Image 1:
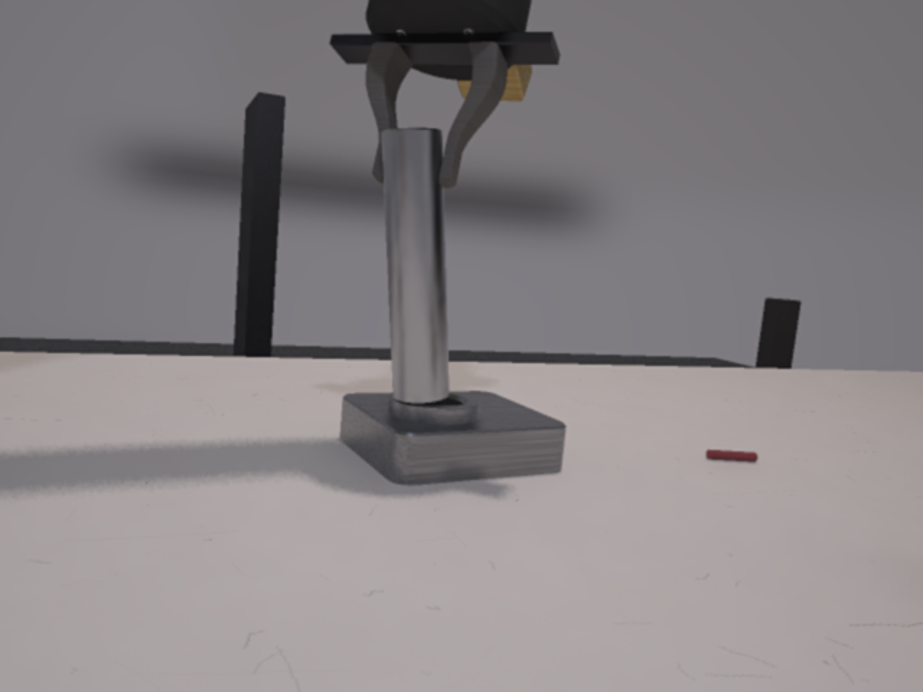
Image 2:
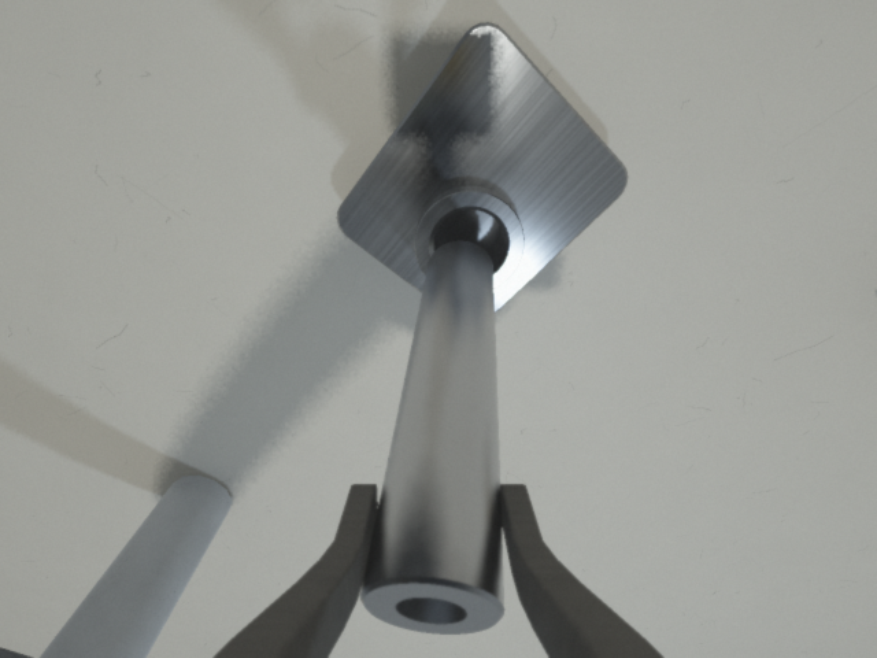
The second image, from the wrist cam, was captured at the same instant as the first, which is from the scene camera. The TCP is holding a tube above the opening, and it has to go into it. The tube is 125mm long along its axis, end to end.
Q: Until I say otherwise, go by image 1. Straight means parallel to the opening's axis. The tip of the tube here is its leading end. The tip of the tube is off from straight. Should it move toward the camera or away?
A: toward
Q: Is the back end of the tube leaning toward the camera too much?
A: Yes
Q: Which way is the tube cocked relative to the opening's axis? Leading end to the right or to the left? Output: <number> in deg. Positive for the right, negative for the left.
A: +7
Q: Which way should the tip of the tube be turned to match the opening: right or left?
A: Left
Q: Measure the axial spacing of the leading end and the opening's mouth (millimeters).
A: 2.9
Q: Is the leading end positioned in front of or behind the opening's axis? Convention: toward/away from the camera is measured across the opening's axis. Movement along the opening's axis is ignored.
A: In front
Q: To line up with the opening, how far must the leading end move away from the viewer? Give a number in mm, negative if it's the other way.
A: +7.3
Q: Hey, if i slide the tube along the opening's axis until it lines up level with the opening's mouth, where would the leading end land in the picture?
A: (420, 400)
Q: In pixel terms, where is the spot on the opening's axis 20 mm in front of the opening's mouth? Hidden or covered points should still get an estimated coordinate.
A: (438, 359)
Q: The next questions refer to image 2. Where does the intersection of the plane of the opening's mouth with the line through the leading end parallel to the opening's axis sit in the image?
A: (460, 267)
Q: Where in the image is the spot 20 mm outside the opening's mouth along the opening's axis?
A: (471, 266)
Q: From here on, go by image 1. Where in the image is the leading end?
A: (421, 394)
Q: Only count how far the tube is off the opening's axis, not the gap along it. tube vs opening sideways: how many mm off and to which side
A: 6.9 mm, left
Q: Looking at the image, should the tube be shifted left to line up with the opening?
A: No
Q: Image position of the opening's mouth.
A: (434, 398)
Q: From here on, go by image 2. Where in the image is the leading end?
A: (460, 270)
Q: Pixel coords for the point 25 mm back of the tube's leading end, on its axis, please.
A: (457, 305)
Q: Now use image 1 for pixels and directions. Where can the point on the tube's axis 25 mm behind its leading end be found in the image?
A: (419, 344)
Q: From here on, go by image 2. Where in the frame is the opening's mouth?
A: (469, 246)
